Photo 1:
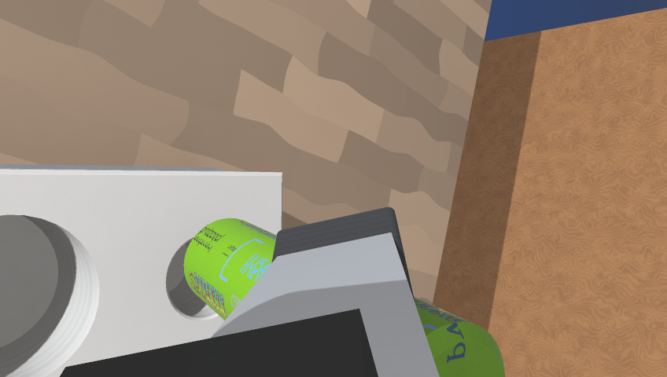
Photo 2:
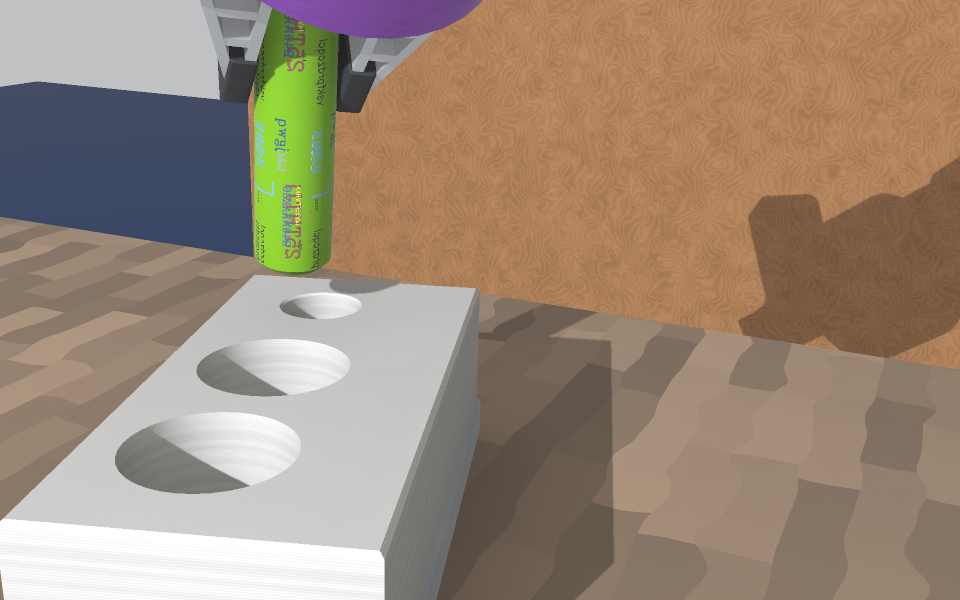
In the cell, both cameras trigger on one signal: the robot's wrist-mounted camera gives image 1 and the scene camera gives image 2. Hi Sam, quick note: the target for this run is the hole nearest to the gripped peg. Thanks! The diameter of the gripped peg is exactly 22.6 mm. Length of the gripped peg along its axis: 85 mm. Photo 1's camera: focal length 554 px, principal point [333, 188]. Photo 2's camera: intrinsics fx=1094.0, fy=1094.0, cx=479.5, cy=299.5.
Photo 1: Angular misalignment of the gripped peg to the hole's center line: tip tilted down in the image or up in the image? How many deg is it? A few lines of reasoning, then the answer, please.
Tip at [224, 259]
10 mm back along its center line: [238, 268]
If it were straight, that would be at [245, 264]
The difference has a component of 6.0 px down in the image
At about 4.1 px/mm, that's 6.0 / 4.1 = 1.5 mm
Its tail end leans asin(1.5 / 10) = 9° that way, so its tip points up in the image
Answer: up, 9°

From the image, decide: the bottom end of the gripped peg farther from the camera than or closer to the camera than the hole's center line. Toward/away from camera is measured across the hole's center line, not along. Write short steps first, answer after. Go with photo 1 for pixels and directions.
Photo 1: tip at [224, 259], hole at [206, 276]
Photo 2: tip at [293, 259], hole at [320, 305]
Let g be the gap along the axis, d the offset away from photo 1's camera, and s the offset downward in photo 1
s ≈ -5.8 mm
In photo 1 it looks 2.8 mm out along the axis: 0.52 g + 0.85 d + 0.03 s = 2.8
In photo 2 it looks 13.8 mm out along the axis: 0.95 g + 0.27 d - 0.18 s = 13.8
Solving: g = 15.0 mm, d = -5.7 mm
Answer: closer

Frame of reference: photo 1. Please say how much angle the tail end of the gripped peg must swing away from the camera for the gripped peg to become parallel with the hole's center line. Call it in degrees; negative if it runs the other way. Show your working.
If it were straight, the gripped peg would be seen about 33° from end-on
It's seen about 25° from end-on
Its tail end leans 33 - 25 = 8° closer to the camera, so its tip points farther from the camera
Answer: 8
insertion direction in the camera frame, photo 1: [-0.67, -0.03, 0.74]
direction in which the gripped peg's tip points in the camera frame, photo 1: [-0.52, -0.13, 0.84]
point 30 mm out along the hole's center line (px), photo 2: [319, 210]
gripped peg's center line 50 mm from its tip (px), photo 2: [295, 101]
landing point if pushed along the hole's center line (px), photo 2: [294, 307]
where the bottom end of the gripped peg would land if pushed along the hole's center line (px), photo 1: [195, 252]
